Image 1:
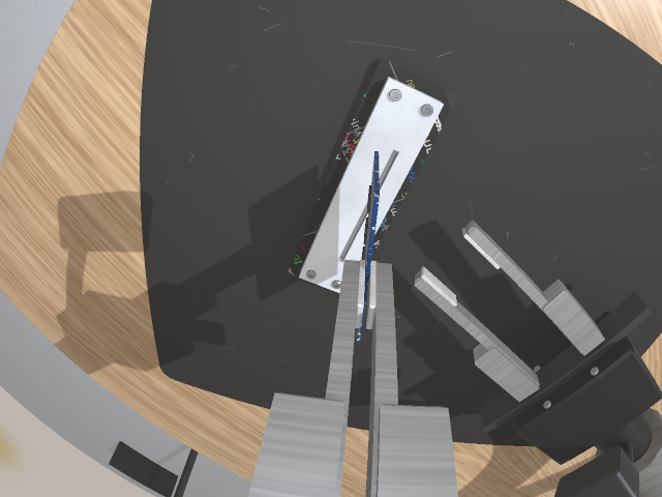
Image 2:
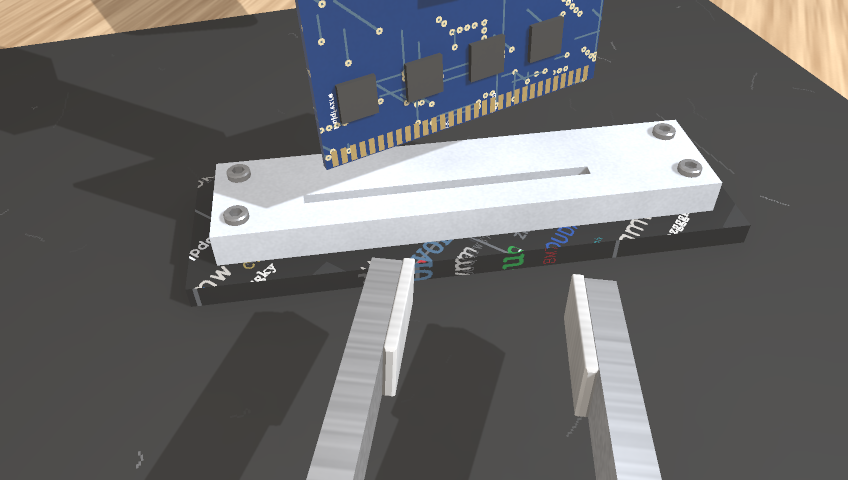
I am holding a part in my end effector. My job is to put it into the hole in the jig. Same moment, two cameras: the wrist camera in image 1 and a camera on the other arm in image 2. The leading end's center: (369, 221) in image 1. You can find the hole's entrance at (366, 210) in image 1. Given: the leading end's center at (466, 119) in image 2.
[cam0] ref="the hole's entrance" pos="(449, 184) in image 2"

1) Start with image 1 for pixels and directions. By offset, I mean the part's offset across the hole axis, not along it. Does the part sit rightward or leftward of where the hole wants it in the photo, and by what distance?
Rightward, 2 mm
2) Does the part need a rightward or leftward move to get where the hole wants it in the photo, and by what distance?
Leftward, 2 mm
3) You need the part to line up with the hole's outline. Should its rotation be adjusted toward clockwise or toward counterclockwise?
It should be adjusted toward clockwise.
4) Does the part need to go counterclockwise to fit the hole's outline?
No
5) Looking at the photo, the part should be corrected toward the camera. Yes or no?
No
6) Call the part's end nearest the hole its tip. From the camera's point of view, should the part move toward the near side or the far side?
Toward the far side.
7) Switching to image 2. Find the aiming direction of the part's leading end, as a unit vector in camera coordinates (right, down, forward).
[0.04, 0.72, 0.69]
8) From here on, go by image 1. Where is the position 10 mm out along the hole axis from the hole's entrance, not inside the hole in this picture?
(365, 220)
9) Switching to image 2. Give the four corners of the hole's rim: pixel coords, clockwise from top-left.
(303, 195), (586, 166), (590, 173), (304, 203)
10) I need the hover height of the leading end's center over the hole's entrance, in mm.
17 mm
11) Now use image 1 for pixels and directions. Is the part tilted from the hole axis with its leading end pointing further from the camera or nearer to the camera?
nearer
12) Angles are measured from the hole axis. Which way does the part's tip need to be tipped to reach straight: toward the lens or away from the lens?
Away from the lens, by 2°.
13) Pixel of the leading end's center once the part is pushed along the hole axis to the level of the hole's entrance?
(369, 204)
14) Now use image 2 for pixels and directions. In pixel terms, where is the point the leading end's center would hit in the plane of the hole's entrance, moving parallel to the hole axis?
(464, 183)
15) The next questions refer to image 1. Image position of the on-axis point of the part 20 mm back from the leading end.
(368, 247)
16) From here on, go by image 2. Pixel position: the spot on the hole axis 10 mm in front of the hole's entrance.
(450, 148)
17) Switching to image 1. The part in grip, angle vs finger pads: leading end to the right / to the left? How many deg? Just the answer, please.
0°
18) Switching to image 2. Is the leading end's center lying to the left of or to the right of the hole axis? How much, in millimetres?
right, 3 mm
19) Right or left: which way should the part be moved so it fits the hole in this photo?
left
